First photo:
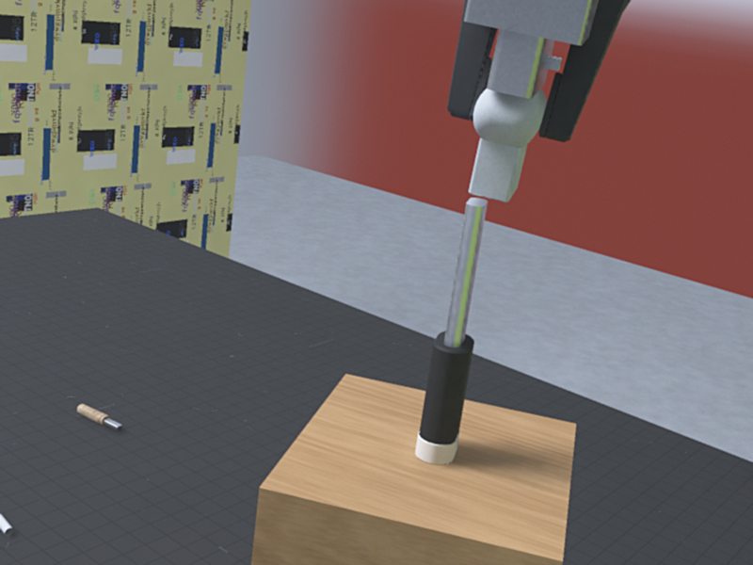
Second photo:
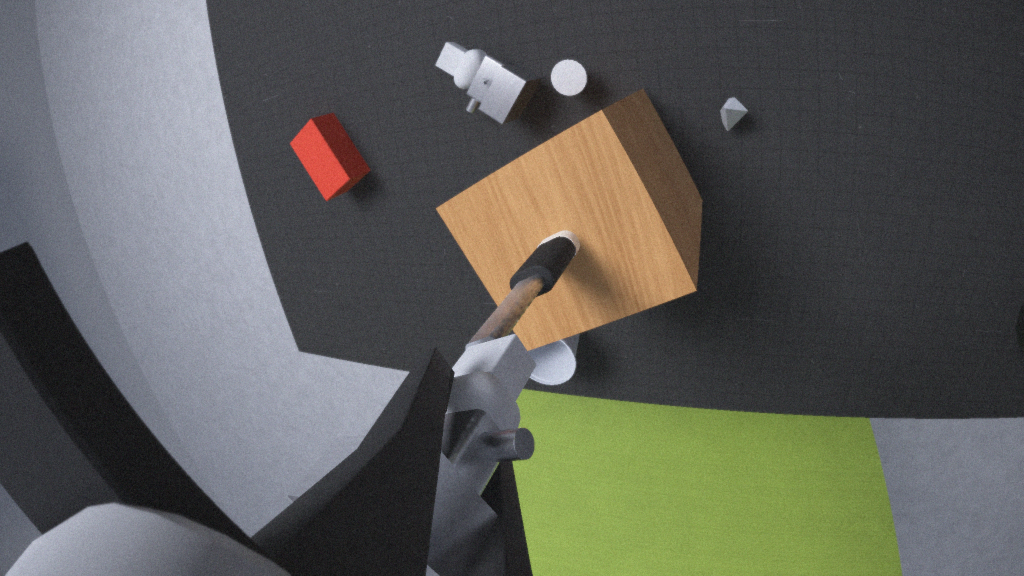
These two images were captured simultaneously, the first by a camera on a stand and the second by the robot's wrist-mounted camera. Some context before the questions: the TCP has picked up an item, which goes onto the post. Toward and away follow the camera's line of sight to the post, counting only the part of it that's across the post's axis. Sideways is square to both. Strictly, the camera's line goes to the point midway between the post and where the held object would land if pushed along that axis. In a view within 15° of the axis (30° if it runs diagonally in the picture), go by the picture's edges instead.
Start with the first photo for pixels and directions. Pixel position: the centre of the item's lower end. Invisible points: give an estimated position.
(493, 190)
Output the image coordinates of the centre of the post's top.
(477, 202)
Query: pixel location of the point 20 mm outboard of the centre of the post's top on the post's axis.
(489, 129)
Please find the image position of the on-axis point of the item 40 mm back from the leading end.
(525, 45)
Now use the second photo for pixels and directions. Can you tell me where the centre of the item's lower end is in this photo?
(501, 355)
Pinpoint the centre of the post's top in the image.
(481, 347)
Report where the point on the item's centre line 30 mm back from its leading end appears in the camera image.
(448, 435)
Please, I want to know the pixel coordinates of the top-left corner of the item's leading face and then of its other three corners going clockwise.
(467, 346), (516, 332), (537, 365), (488, 376)
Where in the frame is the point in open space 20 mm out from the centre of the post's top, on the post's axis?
(448, 390)
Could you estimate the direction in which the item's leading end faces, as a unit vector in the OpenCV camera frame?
[0.40, -0.52, 0.76]
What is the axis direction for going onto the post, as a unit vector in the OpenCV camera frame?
[0.37, -0.45, 0.81]
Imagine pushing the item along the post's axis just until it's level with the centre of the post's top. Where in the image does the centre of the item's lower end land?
(505, 350)
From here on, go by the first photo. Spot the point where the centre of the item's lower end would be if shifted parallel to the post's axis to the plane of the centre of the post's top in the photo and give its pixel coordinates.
(491, 200)
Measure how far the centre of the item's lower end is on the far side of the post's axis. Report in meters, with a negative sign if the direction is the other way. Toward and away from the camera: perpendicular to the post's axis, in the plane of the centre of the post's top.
0.006
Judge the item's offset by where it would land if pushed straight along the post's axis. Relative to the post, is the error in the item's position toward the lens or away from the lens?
Away from the lens
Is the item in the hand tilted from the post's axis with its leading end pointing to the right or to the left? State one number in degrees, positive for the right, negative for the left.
-3
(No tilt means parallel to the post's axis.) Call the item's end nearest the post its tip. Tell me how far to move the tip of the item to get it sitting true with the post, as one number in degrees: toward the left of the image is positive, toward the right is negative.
-3°
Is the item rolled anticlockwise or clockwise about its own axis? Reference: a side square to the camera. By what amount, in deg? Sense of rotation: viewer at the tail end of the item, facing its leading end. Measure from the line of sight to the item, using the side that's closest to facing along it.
Clockwise, 6°
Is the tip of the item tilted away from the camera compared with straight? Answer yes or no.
yes
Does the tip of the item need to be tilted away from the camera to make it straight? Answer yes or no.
no
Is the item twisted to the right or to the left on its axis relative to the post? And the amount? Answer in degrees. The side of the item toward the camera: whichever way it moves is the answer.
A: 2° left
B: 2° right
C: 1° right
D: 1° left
A
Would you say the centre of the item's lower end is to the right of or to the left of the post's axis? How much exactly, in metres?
Right, 0.004 m
